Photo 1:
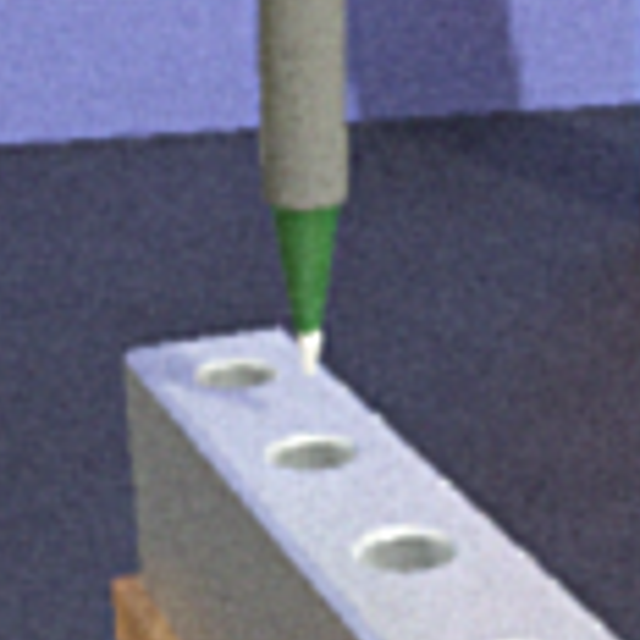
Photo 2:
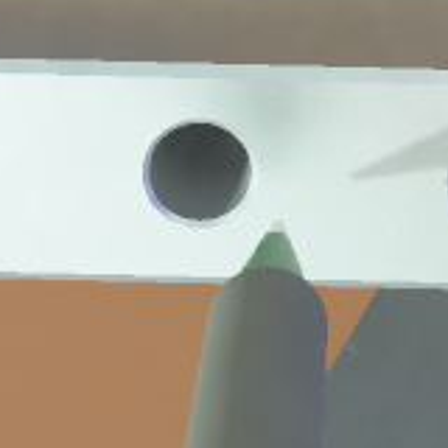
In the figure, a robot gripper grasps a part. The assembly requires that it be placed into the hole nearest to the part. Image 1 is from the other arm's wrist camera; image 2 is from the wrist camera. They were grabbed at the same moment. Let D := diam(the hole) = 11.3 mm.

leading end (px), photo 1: (308, 374)
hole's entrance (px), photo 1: (312, 452)
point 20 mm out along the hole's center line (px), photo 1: (306, 307)
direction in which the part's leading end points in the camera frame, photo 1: [-0.02, 0.89, 0.45]
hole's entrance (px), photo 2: (200, 174)
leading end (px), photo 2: (278, 224)
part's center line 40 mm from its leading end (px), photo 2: (260, 394)
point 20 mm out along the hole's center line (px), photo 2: (197, 241)
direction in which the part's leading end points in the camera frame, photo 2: [0.07, -0.24, 0.97]
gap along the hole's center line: 8 mm
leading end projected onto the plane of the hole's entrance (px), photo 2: (275, 198)
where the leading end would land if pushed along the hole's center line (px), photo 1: (311, 428)
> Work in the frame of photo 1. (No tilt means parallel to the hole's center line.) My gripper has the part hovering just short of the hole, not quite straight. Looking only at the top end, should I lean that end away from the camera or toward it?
Away from the camera.
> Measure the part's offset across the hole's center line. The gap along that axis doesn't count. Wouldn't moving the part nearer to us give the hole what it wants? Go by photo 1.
Yes
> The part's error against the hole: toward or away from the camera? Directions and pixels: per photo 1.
Away
